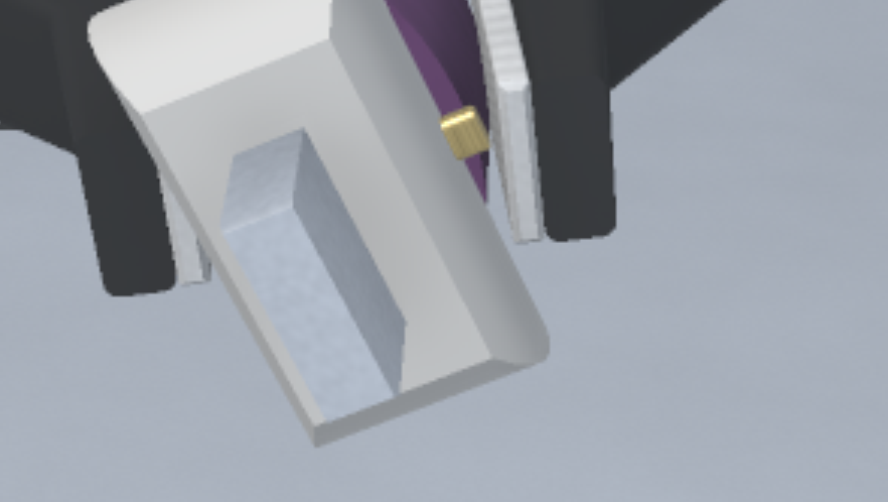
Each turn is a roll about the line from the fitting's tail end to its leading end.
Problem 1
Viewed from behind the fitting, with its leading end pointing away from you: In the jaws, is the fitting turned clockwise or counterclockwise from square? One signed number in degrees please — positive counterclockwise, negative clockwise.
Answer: -18

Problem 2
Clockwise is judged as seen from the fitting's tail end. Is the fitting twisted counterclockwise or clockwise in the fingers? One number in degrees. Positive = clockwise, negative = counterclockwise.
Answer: +18
